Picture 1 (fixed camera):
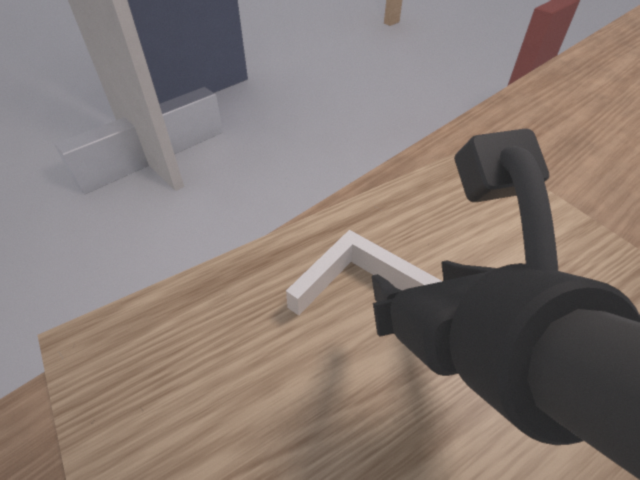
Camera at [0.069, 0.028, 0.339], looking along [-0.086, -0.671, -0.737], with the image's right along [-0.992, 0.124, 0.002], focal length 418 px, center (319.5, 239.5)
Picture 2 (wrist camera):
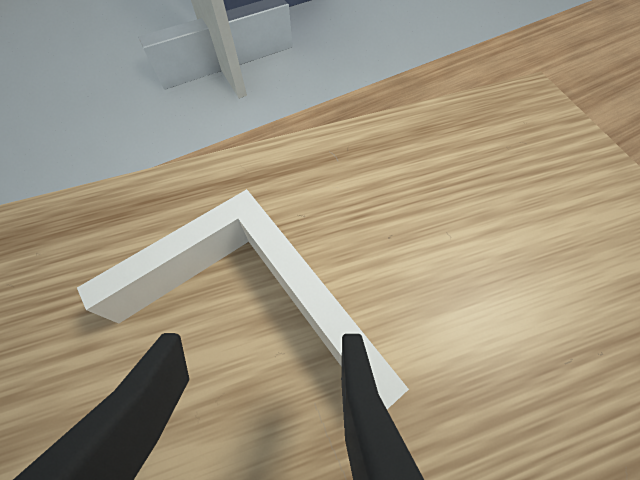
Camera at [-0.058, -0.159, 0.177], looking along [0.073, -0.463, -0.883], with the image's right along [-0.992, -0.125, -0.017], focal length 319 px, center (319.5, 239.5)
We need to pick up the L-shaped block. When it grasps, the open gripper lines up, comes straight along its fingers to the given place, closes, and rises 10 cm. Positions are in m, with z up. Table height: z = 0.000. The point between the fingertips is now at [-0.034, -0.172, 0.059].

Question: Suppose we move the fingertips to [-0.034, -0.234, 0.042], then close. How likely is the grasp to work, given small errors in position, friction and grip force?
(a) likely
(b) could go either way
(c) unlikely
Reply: c

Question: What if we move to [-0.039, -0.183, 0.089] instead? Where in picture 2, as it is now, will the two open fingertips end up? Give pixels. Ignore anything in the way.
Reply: [173, 303] and [367, 303]

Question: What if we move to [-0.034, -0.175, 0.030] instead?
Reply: [214, 358] and [339, 359]

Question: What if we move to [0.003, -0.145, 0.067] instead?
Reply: [25, 430] and [207, 432]

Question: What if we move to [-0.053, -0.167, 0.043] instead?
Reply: [245, 382] and [388, 383]

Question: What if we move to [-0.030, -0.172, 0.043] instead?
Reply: [190, 362] and [329, 363]

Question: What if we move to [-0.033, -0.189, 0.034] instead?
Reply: [217, 325] and [340, 325]
